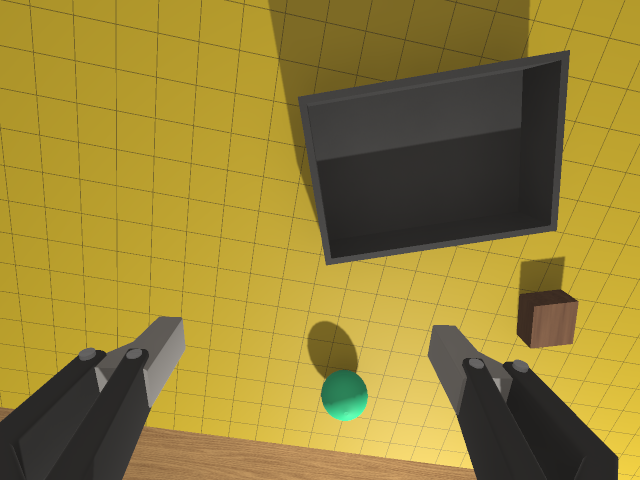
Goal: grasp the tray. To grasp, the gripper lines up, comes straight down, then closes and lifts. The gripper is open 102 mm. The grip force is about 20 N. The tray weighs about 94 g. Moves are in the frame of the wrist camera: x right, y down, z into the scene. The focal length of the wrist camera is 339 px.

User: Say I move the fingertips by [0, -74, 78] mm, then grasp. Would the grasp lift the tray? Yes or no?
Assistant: Yes

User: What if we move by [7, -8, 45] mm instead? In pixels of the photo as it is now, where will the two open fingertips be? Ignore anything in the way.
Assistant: [229, 295] and [415, 301]

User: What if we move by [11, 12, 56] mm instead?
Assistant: [242, 327] and [418, 332]
